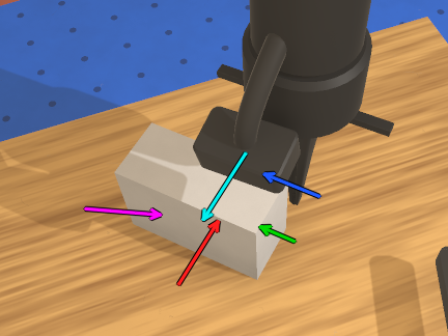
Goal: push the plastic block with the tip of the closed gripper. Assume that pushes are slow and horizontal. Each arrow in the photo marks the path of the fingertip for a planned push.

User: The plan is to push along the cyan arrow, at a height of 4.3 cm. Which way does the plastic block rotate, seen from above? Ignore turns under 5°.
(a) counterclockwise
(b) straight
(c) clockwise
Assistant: c

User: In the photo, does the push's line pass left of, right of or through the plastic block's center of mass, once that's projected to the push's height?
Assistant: Right of it

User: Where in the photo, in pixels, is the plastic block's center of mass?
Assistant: [205, 202]

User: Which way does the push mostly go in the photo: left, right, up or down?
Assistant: down

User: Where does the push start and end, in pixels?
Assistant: From [245, 153] to [203, 219]
